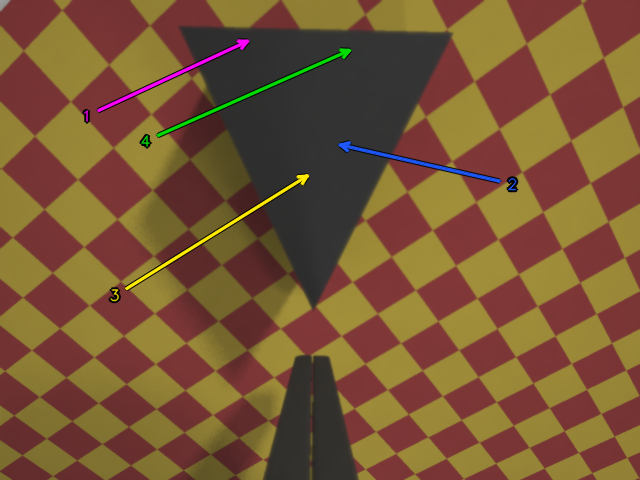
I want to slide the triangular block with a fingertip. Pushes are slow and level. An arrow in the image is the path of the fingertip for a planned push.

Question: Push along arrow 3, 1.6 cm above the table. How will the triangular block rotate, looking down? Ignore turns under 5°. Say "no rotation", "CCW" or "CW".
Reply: CCW
